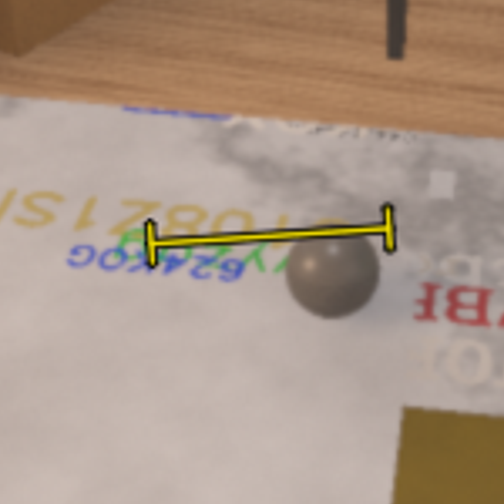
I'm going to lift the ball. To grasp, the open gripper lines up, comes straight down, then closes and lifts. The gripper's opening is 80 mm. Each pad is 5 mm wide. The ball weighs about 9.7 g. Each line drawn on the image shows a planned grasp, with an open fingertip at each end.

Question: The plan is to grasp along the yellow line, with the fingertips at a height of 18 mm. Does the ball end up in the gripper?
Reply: No
